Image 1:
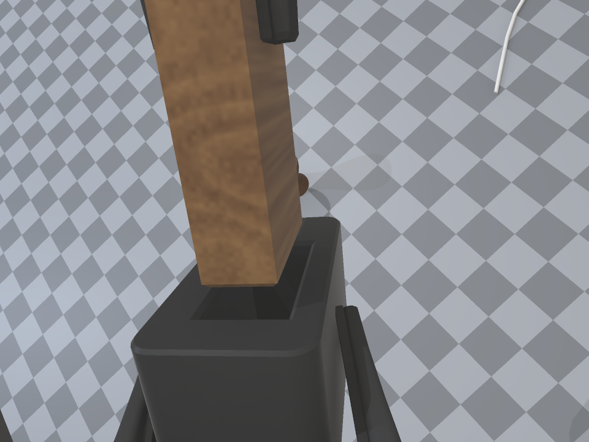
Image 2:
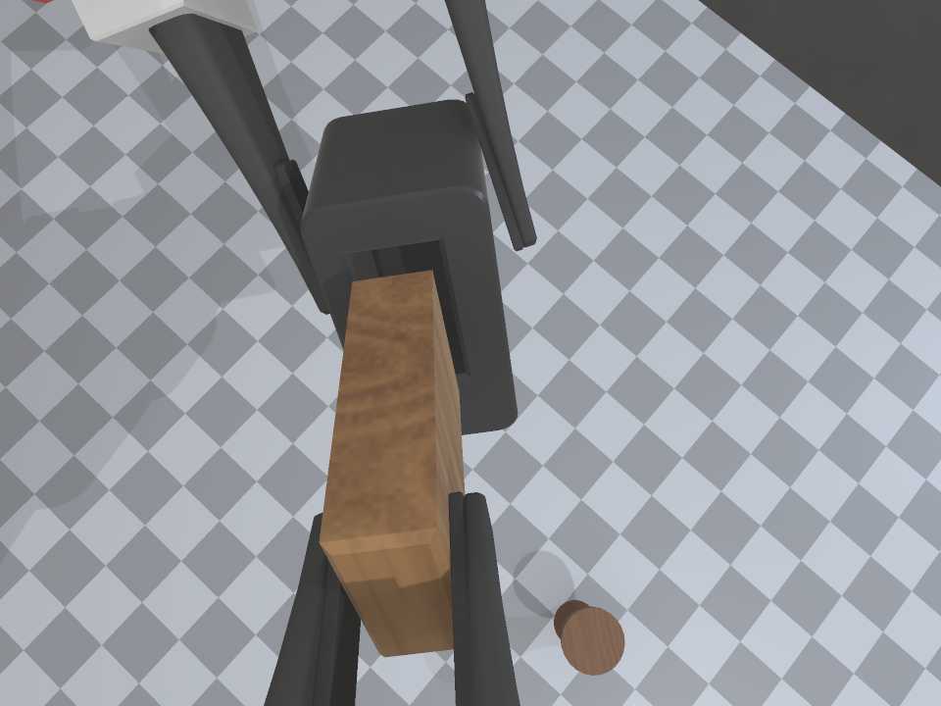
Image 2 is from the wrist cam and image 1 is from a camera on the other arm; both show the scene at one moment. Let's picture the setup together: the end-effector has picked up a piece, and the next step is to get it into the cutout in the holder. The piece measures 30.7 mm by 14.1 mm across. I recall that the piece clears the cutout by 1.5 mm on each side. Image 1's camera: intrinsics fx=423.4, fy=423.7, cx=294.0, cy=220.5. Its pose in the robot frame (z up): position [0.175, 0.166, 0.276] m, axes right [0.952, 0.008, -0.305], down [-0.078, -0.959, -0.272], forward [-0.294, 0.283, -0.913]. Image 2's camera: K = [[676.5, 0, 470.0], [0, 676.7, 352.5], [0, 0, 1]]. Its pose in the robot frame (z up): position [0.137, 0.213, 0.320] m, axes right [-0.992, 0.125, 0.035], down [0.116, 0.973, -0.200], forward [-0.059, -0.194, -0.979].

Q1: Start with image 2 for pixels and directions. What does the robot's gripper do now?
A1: It's lined up and straight, so slide it straight in.

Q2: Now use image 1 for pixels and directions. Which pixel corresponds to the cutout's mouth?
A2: [262, 273]

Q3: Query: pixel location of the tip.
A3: [259, 254]

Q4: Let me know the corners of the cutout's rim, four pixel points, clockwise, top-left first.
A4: [245, 244], [311, 241], [288, 316], [196, 316]

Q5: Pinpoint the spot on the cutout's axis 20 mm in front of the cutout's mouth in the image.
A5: [249, 183]

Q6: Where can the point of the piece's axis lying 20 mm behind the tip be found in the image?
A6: [246, 161]

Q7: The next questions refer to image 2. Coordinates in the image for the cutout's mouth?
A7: [410, 321]

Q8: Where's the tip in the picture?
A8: [409, 336]

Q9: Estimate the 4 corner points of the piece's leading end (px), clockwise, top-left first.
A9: [361, 282], [426, 272], [452, 384], [395, 392]

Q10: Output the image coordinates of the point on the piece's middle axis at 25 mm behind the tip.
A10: [407, 438]

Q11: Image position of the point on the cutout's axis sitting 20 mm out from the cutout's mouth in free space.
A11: [408, 395]

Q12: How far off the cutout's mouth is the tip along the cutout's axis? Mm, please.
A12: 4.5 mm

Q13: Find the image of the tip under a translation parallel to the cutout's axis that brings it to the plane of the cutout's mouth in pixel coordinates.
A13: [410, 321]

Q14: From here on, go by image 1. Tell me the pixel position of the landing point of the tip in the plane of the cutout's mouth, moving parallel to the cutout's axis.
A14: [262, 273]
